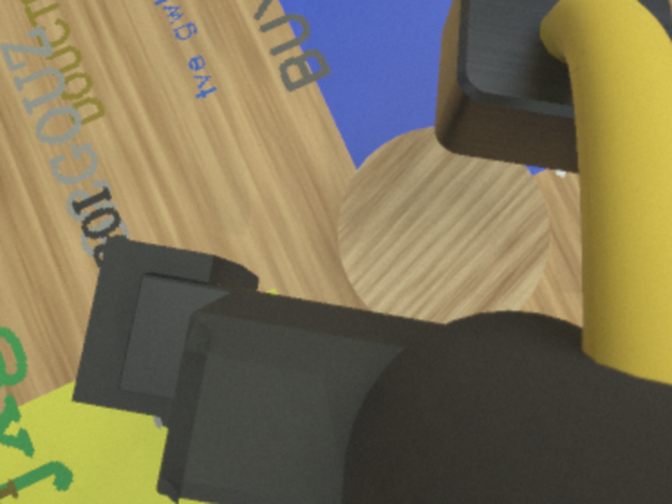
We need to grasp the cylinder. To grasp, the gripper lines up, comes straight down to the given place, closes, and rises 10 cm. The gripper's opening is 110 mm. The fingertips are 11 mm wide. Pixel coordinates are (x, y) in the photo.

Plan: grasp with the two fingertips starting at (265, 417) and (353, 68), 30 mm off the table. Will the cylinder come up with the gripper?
No.
